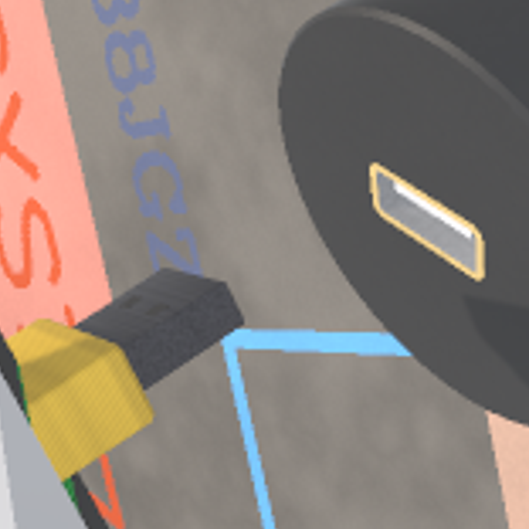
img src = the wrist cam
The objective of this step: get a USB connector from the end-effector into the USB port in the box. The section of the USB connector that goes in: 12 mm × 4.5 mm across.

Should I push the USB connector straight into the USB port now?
No. Twist the USB connector 27° clockwise, as seen from its back end. Move the USB connector 5.6 mm down in the image and 3.7 mm closer to the camera. Then slide it straight in.

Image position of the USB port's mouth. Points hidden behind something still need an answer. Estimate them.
(425, 220)

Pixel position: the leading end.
(204, 293)

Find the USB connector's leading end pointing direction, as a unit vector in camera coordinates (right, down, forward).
[0.83, -0.54, 0.14]

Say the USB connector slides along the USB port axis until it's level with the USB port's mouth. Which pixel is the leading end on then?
(374, 181)
